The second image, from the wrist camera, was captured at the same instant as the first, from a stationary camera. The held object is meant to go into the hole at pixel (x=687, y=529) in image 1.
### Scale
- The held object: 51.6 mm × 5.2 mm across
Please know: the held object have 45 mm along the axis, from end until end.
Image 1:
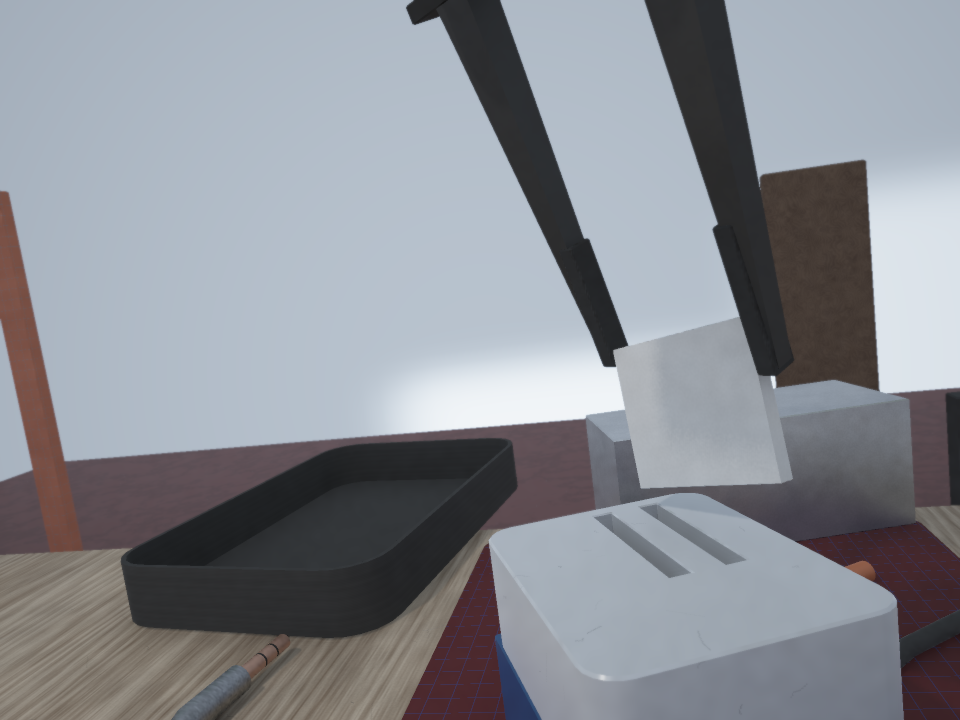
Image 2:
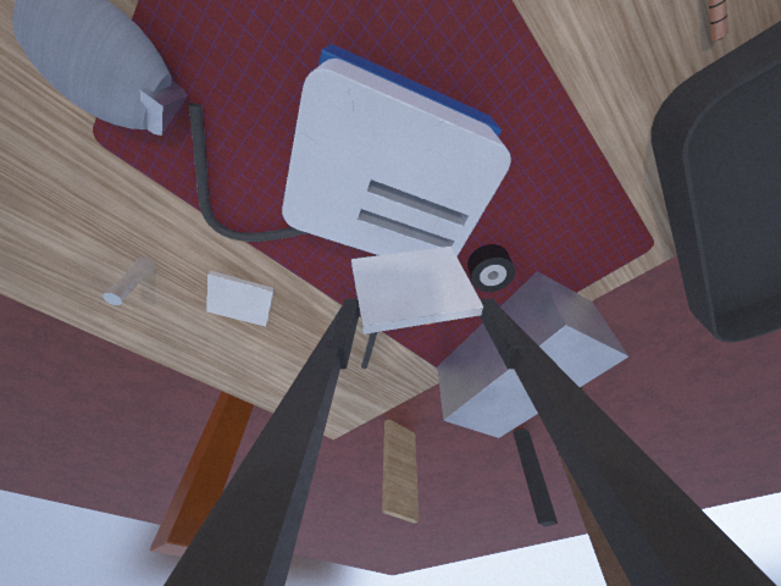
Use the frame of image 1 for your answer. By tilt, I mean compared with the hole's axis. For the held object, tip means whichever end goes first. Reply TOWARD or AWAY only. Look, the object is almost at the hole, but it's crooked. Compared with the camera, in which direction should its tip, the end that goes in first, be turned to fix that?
AWAY
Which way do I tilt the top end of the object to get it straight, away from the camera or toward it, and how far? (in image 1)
Toward the camera, 10 degrees
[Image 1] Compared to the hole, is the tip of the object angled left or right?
Right.
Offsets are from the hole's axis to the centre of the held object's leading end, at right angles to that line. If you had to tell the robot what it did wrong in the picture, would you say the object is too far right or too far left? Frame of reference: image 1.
I'd say it's too far right.
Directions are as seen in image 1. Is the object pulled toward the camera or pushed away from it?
pushed
